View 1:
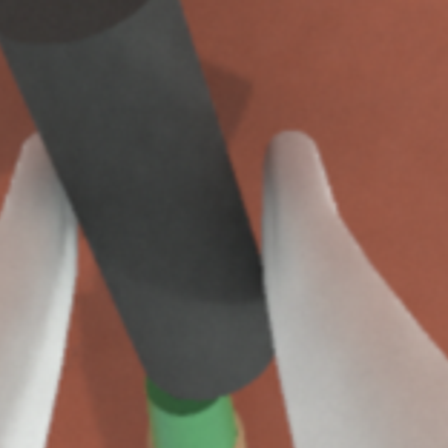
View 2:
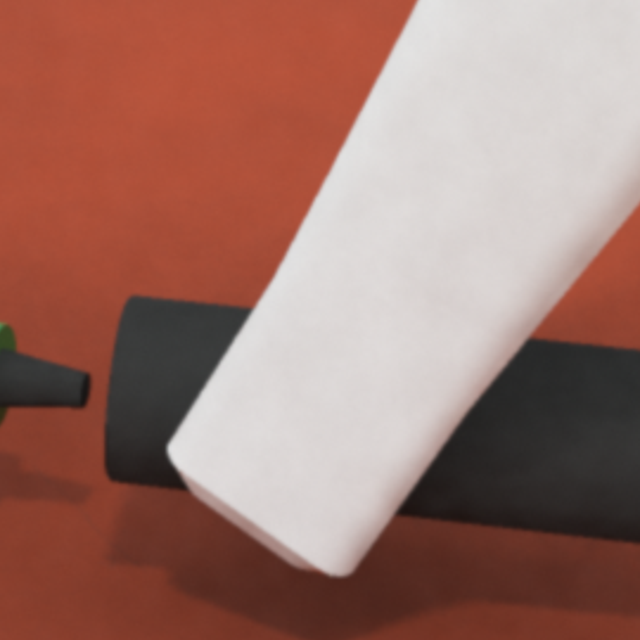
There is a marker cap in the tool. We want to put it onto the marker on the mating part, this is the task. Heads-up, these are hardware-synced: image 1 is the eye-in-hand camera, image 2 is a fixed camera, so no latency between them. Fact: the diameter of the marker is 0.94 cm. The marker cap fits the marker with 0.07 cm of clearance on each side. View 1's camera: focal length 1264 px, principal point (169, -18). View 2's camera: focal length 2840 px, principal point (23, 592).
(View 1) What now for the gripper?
Tilt the marker cap's rear end 8° to the right and 3° toward the viewer, pivoting on its leading end. Shift the marker cap 3.2 mm to the left and 2.8 mm away from the viewer. Then push it straight on.
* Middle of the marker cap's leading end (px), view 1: (210, 337)
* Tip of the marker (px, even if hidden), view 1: (178, 340)
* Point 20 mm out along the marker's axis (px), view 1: (155, 212)
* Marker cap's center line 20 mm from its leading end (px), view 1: (158, 201)
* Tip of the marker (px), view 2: (85, 390)
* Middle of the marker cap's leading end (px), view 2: (118, 388)
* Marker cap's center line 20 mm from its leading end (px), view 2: (383, 418)
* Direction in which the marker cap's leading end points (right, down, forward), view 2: [-0.98, -0.12, 0.14]
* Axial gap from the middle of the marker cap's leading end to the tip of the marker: 3.7 mm
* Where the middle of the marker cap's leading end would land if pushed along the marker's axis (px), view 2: (72, 381)
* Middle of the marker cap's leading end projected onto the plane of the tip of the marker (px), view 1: (213, 358)
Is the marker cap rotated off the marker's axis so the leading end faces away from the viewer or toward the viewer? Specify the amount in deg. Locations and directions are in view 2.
8° toward
